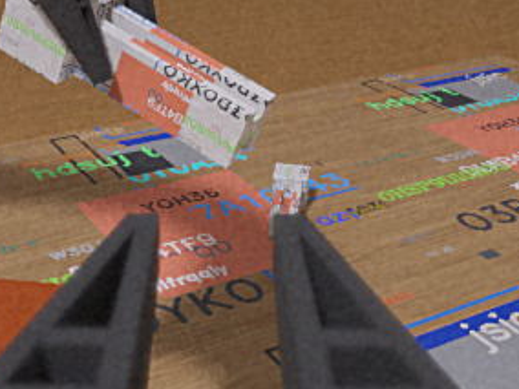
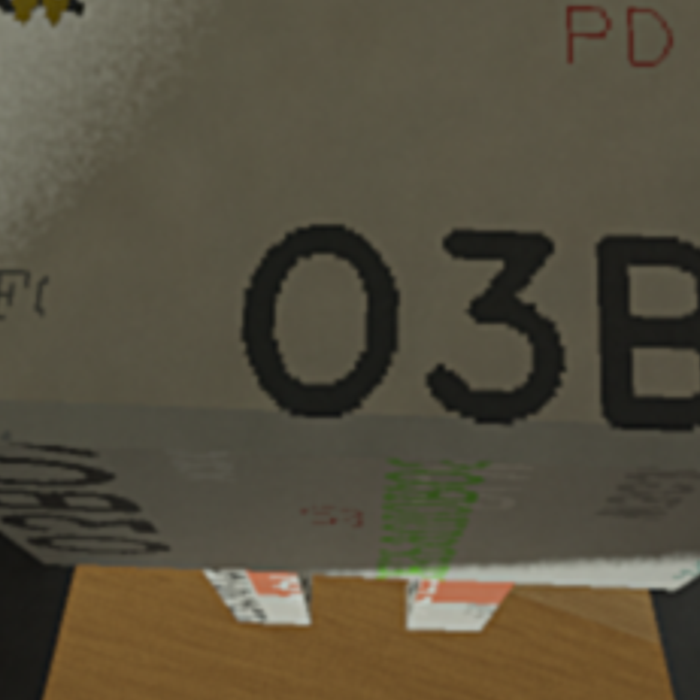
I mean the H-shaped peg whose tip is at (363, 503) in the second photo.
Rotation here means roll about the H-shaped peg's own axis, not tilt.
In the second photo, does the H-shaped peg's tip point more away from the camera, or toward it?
Away
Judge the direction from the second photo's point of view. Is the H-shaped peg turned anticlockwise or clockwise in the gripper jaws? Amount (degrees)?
2° clockwise
